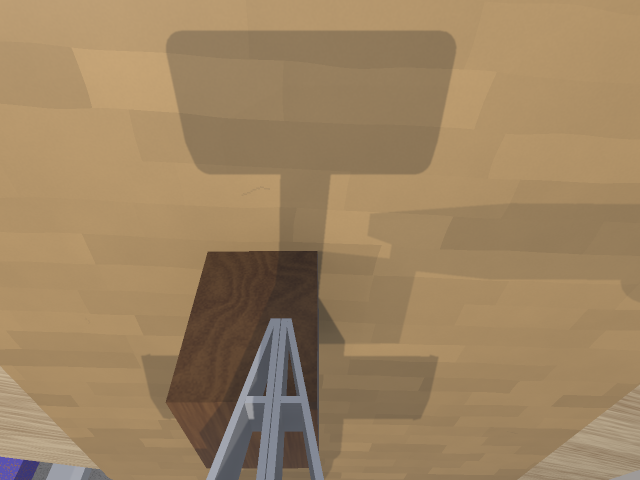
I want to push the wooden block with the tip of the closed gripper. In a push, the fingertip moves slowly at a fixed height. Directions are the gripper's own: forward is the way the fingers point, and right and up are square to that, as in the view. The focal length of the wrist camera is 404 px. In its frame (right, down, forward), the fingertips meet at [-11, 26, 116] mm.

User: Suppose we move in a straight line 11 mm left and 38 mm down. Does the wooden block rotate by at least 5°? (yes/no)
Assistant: no

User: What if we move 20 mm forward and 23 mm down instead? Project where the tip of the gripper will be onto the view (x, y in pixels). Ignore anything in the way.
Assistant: [289, 318]

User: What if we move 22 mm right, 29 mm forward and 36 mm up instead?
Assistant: [362, 167]

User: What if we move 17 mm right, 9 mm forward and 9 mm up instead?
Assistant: [341, 284]
